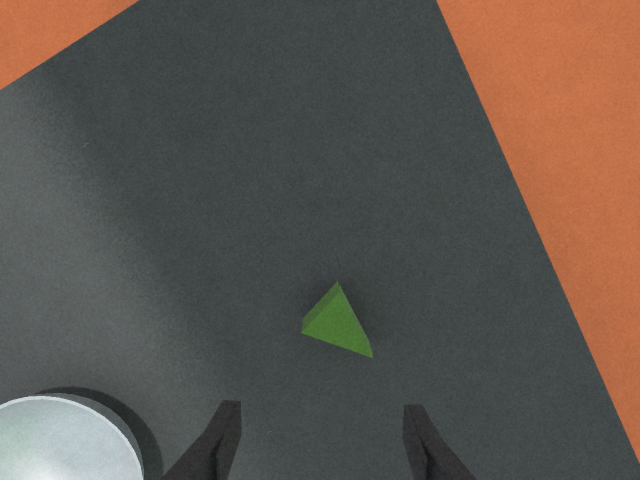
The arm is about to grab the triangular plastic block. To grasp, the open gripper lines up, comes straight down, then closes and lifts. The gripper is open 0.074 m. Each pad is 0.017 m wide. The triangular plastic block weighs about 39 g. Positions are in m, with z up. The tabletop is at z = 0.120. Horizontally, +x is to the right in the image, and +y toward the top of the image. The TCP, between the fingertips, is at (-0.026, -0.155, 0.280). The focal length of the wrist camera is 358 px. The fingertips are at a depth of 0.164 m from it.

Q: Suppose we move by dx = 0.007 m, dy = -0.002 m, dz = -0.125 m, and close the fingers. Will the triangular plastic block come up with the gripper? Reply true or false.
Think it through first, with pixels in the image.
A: Open fingertips: (286, 314) and (378, 316)
Their height above the table: 0.034 m
Way in: clear.
Between the pads: nothing. They close 0.003 m short of it.
Answer: false

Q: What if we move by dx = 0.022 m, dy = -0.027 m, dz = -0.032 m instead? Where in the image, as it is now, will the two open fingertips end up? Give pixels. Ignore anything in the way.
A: (295, 421) and (428, 424)

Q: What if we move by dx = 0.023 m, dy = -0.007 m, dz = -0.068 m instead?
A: (300, 356) and (415, 359)
